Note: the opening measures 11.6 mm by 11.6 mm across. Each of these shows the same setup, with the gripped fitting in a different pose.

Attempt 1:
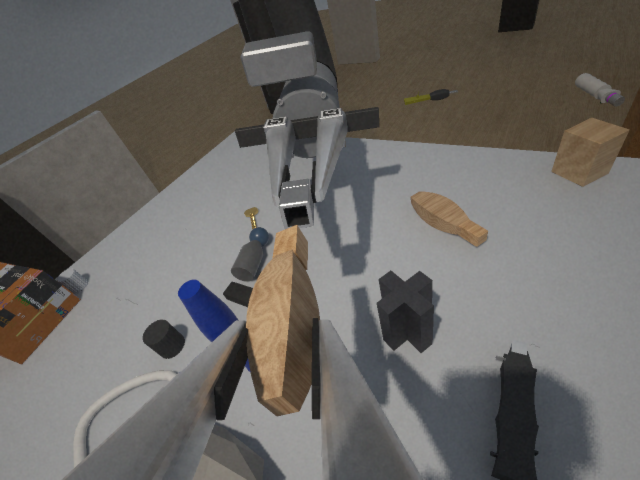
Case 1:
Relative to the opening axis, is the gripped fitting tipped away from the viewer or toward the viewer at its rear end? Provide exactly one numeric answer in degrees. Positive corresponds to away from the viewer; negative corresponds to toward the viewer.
0
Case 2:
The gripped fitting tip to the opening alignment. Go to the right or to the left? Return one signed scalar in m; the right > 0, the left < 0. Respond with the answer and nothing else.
0.0014
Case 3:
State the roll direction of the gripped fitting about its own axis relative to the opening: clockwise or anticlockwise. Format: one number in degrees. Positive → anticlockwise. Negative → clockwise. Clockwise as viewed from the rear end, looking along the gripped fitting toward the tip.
16
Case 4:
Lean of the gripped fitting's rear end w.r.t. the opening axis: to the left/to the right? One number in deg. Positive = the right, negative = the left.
0
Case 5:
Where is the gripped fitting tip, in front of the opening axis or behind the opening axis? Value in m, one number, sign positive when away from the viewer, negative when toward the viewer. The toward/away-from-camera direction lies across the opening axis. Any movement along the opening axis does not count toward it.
-0.0030
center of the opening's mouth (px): [296, 216]
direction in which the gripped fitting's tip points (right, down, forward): [0.00, -0.62, 0.78]

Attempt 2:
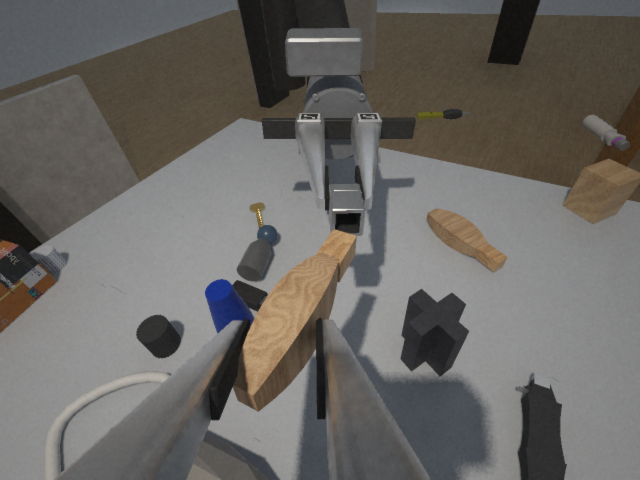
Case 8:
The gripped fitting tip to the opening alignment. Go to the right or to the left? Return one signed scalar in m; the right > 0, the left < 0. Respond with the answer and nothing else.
0.0023
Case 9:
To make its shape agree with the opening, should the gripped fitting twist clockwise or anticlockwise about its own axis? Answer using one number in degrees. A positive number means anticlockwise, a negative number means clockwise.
0
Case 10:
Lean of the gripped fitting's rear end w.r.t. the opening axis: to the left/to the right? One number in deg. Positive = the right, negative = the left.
-26
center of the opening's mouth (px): [347, 223]
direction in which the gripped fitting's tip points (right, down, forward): [0.44, -0.58, 0.69]

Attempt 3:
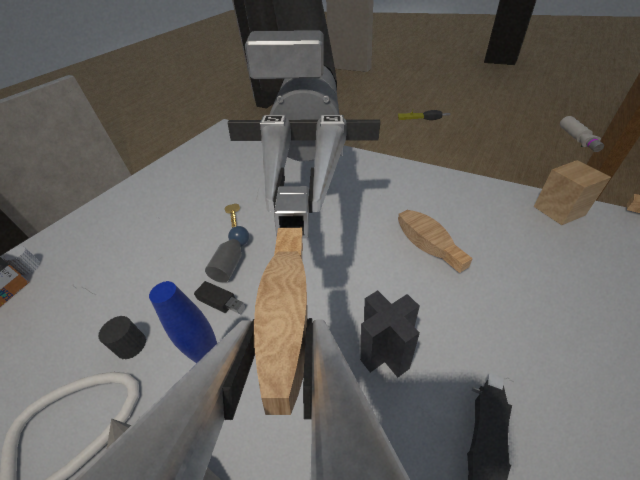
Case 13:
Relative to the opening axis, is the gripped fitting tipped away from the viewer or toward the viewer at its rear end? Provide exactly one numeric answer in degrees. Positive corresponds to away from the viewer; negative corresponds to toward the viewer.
0
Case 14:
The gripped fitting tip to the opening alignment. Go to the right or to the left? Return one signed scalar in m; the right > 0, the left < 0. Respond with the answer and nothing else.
0.0000
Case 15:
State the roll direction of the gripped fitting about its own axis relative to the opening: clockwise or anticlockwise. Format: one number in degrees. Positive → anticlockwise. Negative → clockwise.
0
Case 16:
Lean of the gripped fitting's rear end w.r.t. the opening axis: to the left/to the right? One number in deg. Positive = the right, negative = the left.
0
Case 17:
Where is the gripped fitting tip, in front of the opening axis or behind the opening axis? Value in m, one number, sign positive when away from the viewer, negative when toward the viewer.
0.0000
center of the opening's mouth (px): [291, 225]
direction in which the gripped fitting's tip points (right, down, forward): [0.00, -0.62, 0.78]

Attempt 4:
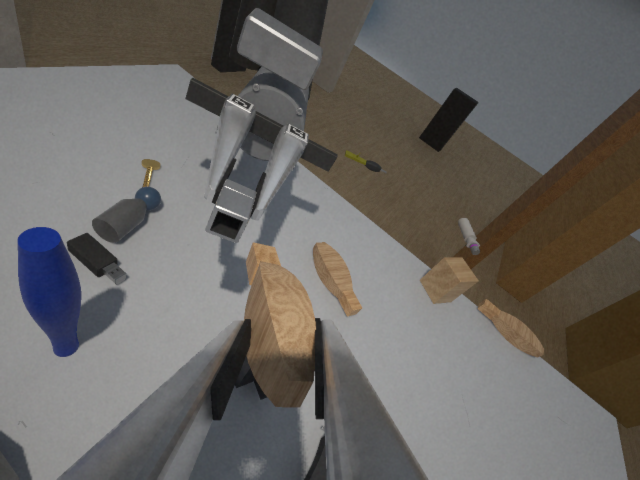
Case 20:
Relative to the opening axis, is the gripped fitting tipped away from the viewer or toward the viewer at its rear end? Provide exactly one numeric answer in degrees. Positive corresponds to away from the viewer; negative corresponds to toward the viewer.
-14
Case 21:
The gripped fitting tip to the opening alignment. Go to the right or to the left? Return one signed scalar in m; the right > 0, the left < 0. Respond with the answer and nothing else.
-0.0175
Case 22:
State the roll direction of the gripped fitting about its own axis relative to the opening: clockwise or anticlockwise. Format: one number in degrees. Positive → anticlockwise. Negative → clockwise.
4
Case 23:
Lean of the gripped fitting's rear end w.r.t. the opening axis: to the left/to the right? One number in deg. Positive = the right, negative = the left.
11
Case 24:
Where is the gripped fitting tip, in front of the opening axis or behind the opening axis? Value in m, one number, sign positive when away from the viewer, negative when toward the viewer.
0.0093
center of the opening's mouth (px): [226, 225]
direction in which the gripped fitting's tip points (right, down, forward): [-0.26, -0.46, 0.85]

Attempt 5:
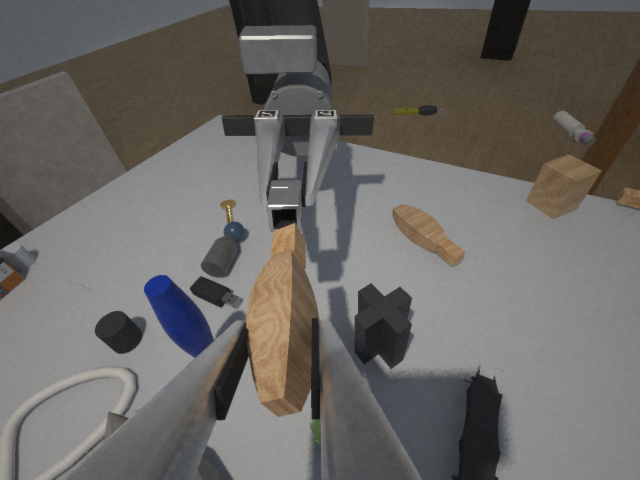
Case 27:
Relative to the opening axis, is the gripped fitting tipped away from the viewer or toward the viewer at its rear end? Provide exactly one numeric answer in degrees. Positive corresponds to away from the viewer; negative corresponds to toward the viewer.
1
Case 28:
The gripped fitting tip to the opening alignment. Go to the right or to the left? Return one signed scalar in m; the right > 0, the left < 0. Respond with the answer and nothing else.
-0.0030
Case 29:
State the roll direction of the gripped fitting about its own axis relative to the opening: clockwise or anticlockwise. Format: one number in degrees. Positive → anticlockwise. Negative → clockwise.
24
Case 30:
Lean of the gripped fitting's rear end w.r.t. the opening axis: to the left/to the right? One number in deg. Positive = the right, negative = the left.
1
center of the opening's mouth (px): [284, 219]
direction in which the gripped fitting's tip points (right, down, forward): [-0.02, -0.64, 0.77]

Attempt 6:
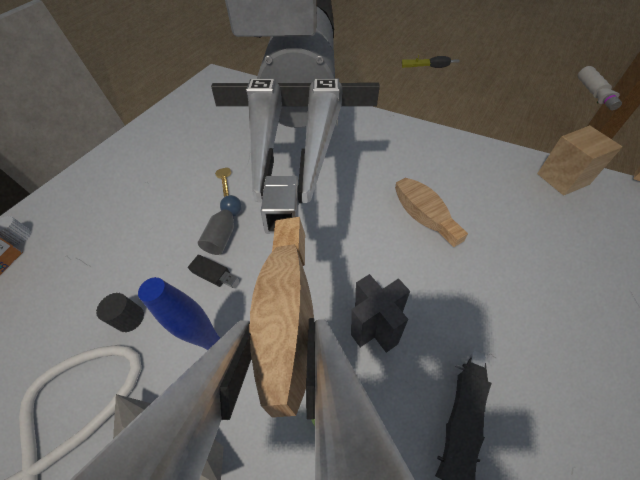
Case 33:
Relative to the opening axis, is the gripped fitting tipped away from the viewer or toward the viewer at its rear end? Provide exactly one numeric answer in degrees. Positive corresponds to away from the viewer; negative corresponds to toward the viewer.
-4
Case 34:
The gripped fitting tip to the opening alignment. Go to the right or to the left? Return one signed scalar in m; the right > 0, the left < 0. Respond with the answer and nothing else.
-0.0050
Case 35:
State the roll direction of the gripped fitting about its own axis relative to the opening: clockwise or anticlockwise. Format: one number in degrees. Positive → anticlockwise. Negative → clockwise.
11
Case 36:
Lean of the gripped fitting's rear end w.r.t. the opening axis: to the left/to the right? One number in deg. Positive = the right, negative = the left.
0
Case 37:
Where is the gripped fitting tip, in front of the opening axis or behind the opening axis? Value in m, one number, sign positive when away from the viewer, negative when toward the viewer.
-0.0024
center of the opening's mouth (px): [279, 222]
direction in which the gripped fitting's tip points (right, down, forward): [-0.01, -0.71, 0.70]

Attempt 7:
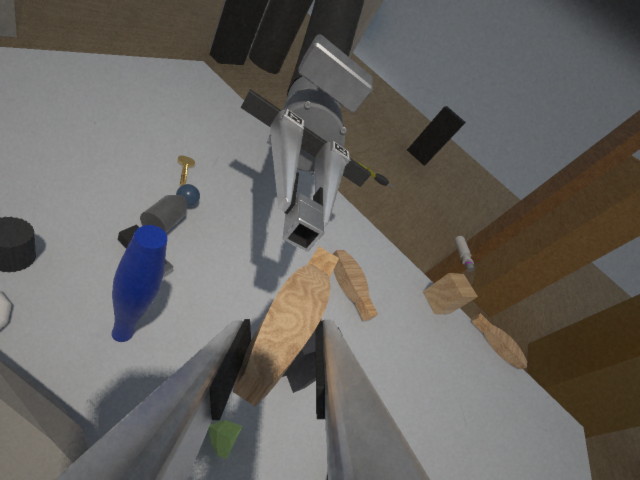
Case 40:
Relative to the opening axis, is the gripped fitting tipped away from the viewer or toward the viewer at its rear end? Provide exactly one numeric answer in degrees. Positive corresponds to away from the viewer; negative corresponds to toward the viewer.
-14
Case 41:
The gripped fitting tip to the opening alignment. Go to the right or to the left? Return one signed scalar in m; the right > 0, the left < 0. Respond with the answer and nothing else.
-0.0099
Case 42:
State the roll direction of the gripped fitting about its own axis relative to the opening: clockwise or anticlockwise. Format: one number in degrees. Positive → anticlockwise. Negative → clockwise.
9
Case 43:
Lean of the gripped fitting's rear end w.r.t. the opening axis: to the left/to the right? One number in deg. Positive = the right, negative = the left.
-17
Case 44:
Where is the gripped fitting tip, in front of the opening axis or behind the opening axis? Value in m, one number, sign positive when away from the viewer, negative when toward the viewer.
0.0024
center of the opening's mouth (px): [303, 236]
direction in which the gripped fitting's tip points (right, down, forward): [0.29, -0.40, 0.87]

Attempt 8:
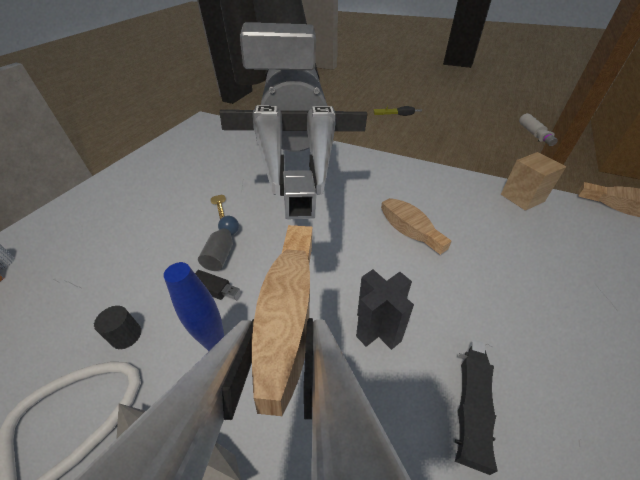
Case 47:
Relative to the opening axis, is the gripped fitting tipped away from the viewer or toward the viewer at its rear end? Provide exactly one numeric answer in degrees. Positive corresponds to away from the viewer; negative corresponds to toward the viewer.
0
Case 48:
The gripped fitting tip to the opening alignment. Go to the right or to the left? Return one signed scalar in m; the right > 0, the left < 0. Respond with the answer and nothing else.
0.0014
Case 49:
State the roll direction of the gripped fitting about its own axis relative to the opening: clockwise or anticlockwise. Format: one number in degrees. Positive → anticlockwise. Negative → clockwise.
1
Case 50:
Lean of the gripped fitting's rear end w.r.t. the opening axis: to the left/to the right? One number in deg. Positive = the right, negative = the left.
-11
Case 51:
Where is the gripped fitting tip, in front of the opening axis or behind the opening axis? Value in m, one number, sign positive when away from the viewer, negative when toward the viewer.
0.0001
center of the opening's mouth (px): [300, 206]
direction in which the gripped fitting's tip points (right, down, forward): [0.09, -0.64, 0.76]
